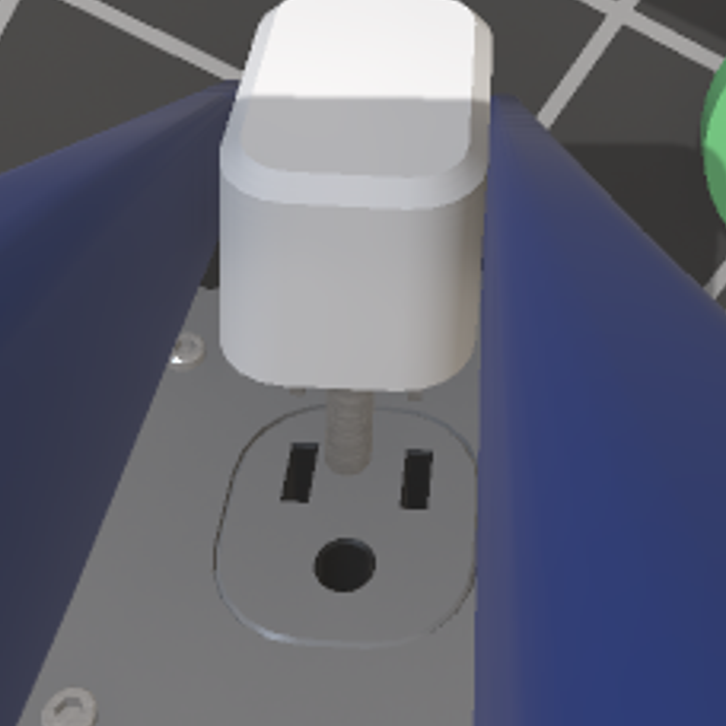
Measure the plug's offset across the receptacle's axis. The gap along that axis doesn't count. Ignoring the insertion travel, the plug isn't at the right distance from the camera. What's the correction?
Bring it closer to the camera.
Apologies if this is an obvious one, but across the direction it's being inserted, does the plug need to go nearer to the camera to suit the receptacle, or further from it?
nearer
